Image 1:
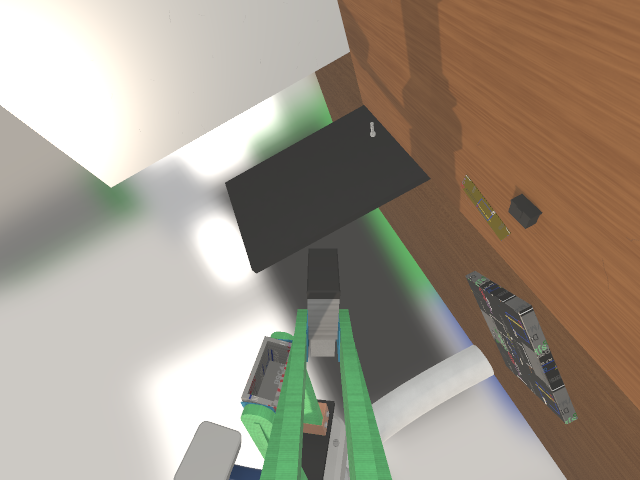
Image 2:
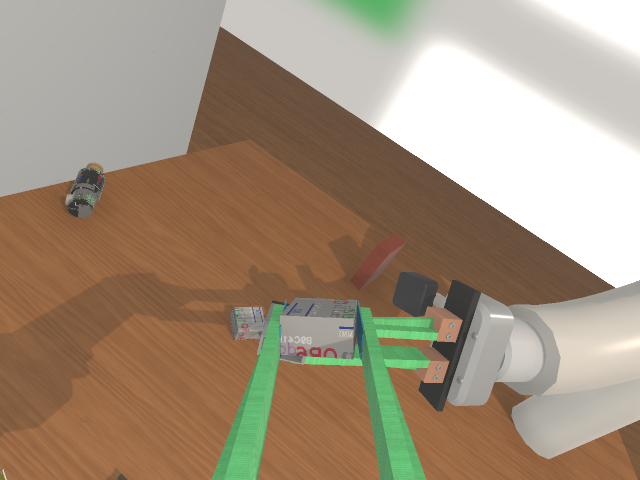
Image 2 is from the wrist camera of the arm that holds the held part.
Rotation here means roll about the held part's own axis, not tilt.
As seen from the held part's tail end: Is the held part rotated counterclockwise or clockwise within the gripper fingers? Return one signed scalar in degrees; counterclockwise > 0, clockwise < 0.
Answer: 2
